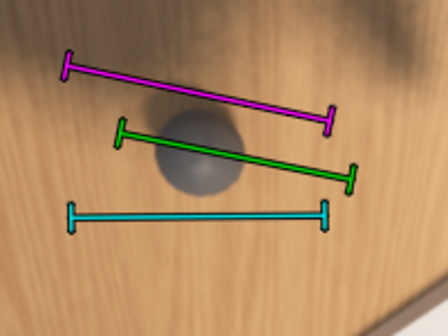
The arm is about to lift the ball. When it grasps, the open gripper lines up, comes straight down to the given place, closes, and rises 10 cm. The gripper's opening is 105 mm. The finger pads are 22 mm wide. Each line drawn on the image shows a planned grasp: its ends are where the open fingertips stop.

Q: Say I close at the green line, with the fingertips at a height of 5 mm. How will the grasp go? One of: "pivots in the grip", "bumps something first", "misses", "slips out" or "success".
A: success
